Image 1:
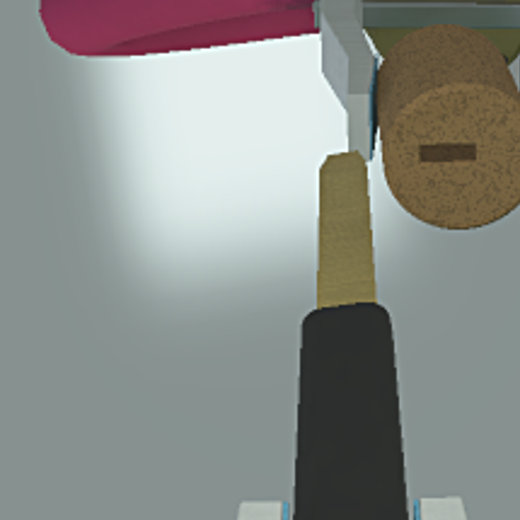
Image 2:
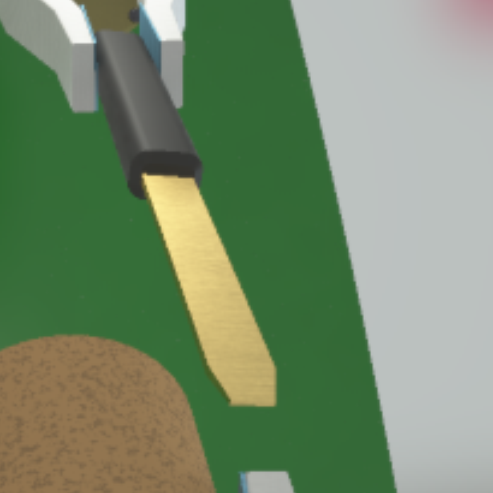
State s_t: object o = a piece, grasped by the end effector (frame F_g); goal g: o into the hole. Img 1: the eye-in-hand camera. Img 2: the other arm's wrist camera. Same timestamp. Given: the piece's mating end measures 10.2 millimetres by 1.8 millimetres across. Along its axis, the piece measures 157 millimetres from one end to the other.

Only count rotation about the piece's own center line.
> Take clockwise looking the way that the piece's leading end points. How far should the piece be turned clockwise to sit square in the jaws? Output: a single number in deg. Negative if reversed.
8
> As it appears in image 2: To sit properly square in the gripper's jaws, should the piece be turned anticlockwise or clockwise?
anticlockwise
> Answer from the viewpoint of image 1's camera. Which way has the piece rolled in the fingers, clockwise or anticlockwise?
anticlockwise
